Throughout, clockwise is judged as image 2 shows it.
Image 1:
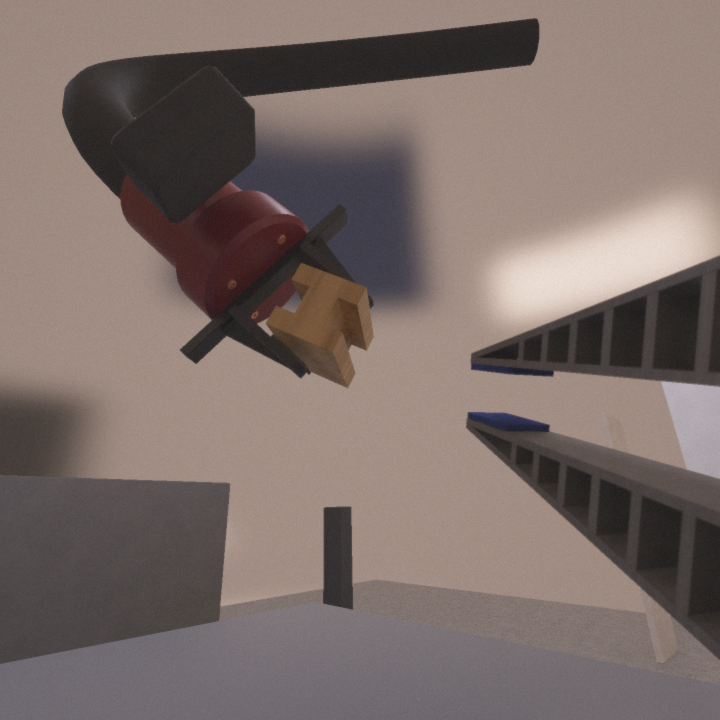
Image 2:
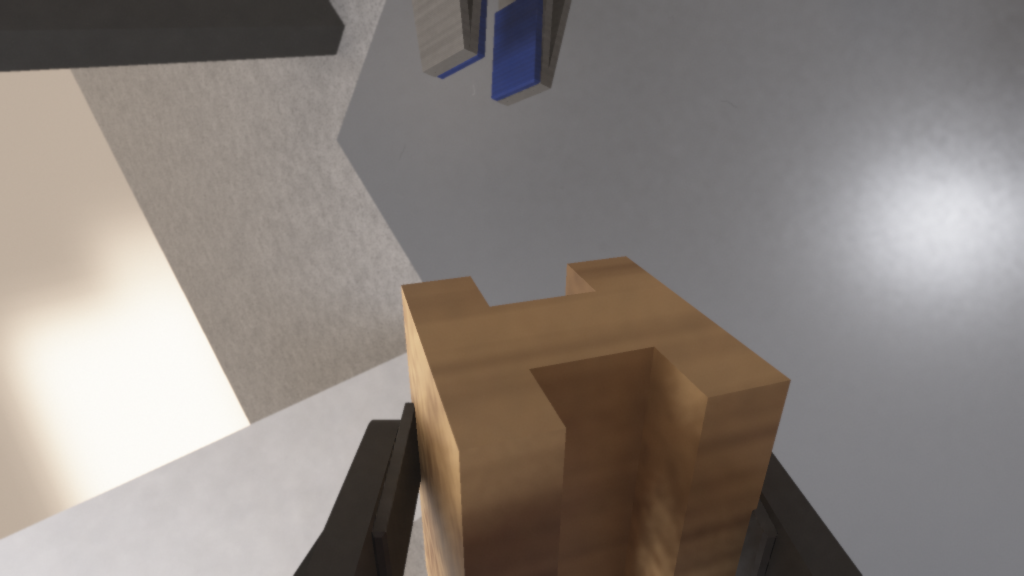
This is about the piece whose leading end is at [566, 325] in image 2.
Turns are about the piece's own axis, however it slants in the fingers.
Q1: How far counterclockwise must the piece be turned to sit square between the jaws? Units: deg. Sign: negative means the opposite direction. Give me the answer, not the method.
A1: -17.5
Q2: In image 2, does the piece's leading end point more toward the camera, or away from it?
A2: toward
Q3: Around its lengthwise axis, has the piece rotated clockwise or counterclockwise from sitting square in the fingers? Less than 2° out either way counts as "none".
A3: counterclockwise
